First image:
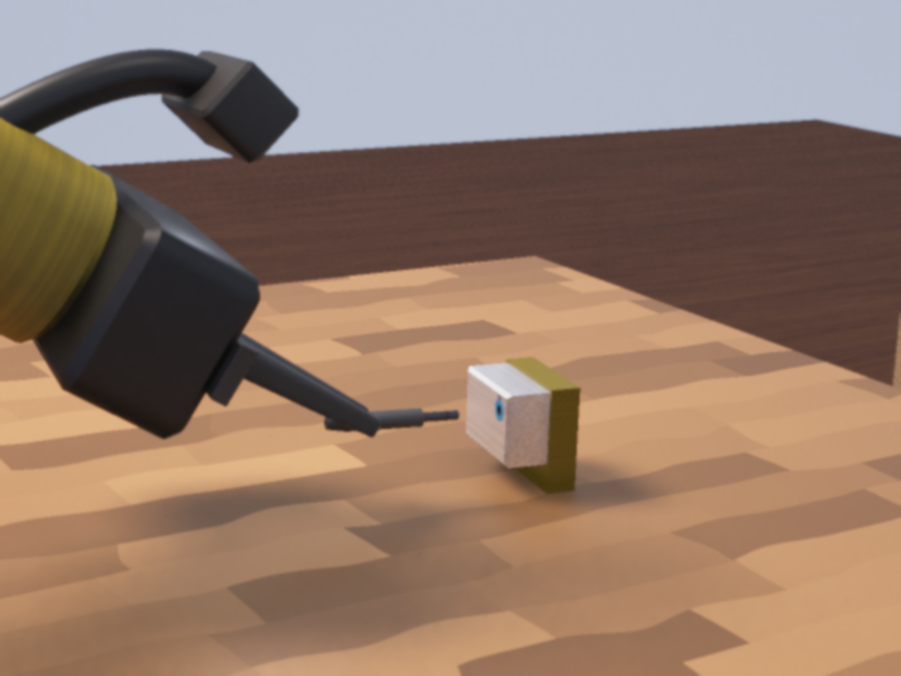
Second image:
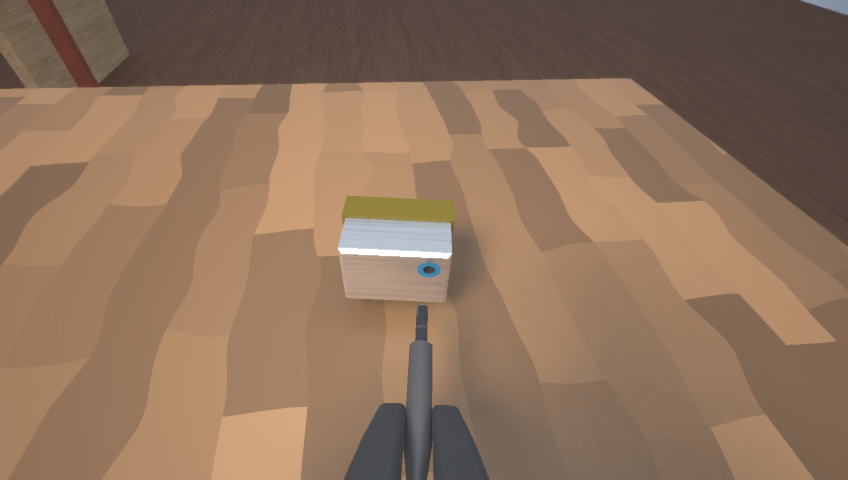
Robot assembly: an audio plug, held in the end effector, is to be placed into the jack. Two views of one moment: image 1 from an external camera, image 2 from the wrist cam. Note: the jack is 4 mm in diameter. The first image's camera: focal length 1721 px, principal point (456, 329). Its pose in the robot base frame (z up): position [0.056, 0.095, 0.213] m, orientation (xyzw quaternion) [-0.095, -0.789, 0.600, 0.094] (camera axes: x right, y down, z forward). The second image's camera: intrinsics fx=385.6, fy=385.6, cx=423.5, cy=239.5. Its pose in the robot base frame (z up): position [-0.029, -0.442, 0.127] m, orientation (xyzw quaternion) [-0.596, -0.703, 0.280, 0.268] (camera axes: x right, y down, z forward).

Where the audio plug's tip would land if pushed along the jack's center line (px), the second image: (423, 271)

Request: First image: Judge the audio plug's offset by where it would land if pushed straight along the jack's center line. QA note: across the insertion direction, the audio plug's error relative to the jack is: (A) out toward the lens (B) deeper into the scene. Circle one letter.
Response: B

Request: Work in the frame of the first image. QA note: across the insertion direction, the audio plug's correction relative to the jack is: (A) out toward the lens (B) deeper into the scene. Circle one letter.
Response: A
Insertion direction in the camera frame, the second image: [0.02, -0.70, 0.71]
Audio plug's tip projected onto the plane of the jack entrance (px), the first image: (497, 411)
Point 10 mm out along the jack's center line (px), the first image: (472, 412)
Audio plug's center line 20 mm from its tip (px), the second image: (420, 366)
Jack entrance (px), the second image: (429, 269)
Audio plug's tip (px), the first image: (458, 414)
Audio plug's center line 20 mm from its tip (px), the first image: (404, 418)
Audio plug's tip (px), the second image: (422, 306)
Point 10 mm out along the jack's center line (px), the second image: (428, 293)
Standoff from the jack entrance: 14.5 mm
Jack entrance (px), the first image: (499, 410)
